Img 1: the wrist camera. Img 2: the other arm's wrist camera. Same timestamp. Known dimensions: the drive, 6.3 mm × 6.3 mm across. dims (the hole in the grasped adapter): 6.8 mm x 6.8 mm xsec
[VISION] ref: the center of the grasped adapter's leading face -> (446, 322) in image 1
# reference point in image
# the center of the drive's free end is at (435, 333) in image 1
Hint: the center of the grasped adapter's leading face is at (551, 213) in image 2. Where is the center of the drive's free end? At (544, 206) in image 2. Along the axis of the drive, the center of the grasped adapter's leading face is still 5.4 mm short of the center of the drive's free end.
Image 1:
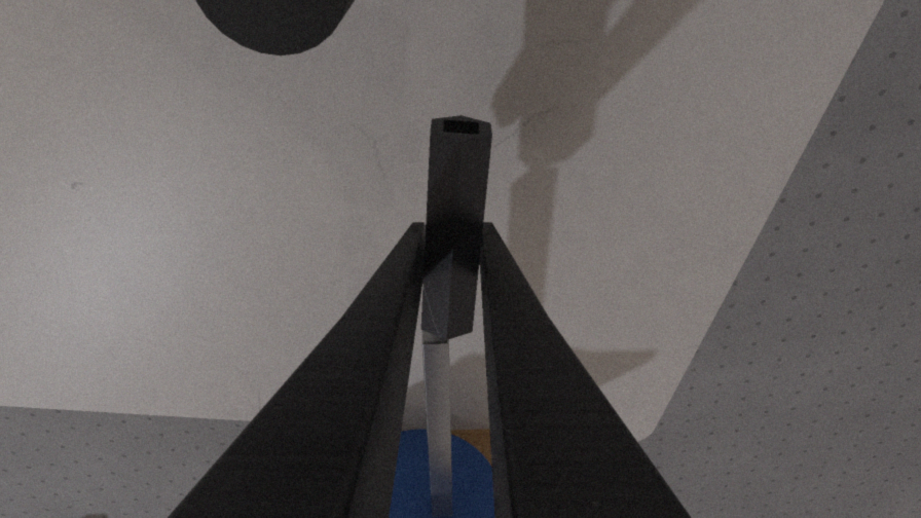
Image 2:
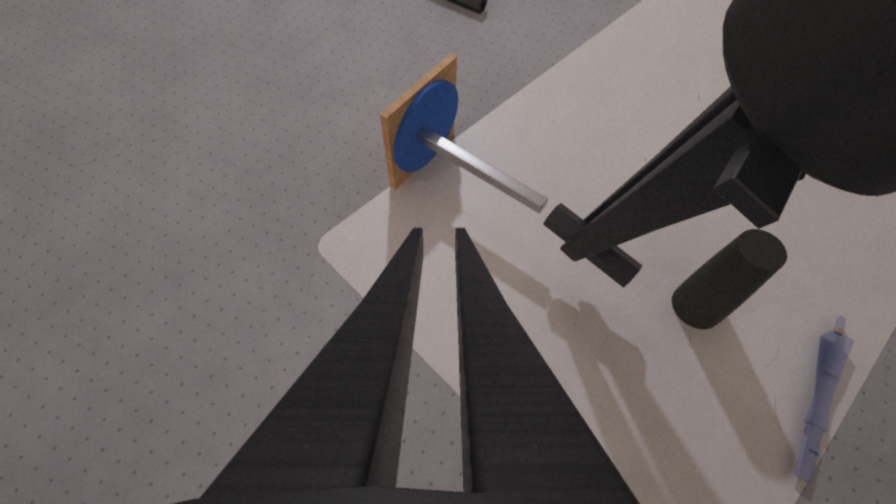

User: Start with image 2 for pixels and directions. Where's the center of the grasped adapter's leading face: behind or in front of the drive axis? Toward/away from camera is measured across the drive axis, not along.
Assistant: In front
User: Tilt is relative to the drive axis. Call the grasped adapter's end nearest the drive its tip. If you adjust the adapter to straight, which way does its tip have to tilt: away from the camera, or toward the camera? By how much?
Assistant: Away from the camera, 3 degrees
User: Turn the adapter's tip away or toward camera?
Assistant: away
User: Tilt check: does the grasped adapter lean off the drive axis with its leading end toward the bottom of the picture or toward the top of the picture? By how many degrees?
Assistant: 7° up
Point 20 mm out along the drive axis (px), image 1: (432, 267)
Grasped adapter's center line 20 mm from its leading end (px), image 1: (452, 247)
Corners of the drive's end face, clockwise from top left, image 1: (422, 323), (448, 323), (449, 342), (421, 343)
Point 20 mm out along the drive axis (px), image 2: (580, 227)
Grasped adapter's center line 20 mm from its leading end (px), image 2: (585, 239)
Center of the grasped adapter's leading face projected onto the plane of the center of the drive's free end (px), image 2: (541, 207)
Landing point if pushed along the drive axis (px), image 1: (447, 339)
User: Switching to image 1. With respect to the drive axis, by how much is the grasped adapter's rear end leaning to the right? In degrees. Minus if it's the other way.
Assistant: 4
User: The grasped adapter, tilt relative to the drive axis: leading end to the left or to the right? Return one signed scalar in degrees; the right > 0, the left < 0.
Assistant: -4
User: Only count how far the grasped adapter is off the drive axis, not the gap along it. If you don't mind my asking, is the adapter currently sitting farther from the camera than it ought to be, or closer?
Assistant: closer
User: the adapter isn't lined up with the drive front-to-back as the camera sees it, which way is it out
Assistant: forward, toward the camera
